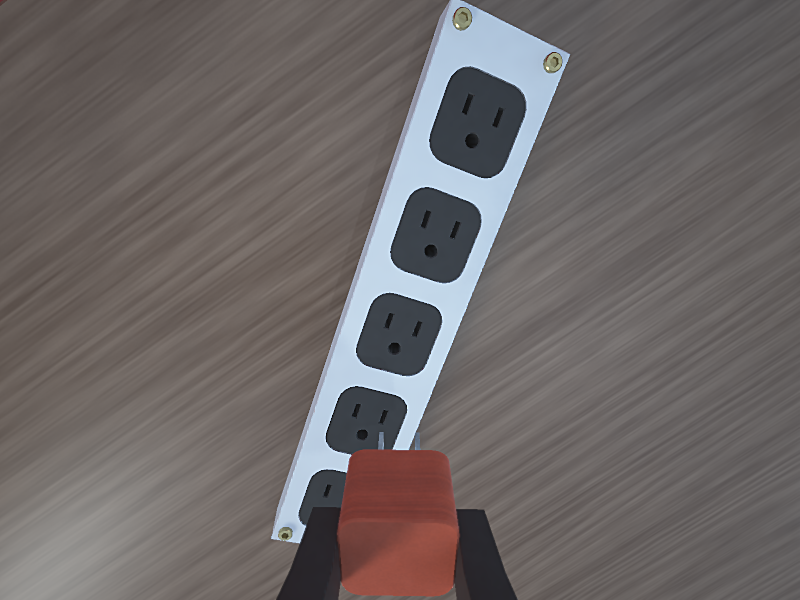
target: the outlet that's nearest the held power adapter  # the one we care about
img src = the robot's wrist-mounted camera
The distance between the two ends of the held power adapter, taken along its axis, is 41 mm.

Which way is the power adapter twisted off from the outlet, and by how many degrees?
Counterclockwise, 20°
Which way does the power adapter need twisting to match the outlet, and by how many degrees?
Clockwise, 20°
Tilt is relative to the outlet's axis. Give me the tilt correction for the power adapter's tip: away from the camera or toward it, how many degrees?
Away from the camera, 6°
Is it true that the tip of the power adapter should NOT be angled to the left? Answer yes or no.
no
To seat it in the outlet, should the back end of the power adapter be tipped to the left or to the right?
right
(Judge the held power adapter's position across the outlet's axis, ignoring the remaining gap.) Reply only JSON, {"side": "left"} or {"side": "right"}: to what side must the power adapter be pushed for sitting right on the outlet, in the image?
{"side": "left"}
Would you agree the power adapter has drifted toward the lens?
Yes
